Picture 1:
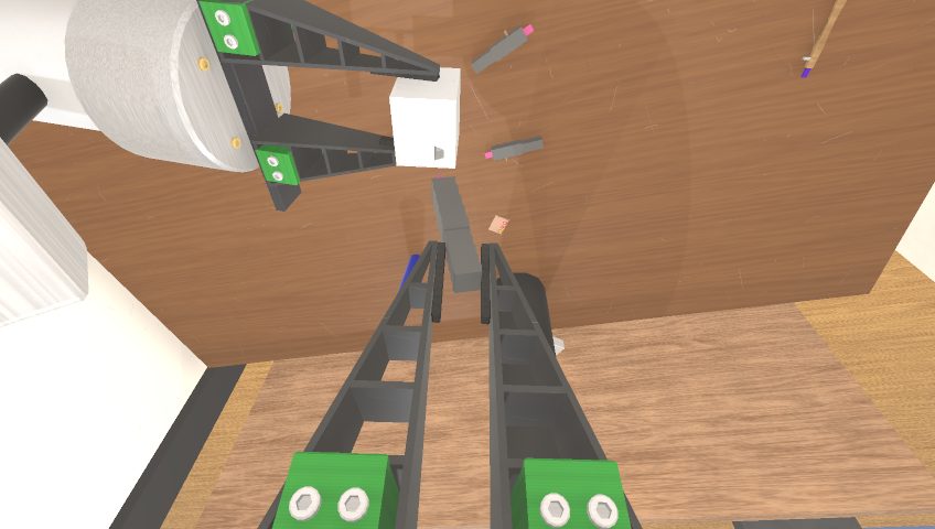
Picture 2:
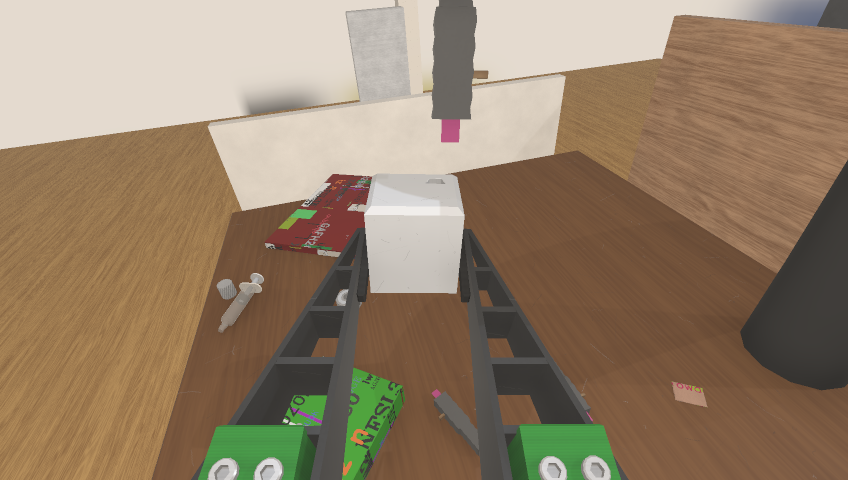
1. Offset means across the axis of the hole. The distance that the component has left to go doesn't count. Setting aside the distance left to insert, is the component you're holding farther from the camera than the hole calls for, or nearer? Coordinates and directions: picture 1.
Farther
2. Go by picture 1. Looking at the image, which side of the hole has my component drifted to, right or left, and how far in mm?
Right, 2.2 mm
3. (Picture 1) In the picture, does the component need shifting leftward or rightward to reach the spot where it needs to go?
It needs shifting leftward.
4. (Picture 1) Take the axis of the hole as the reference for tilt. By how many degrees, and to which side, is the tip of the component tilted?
13° to the left
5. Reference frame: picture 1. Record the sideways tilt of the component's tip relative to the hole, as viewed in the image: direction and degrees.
Left, 13°
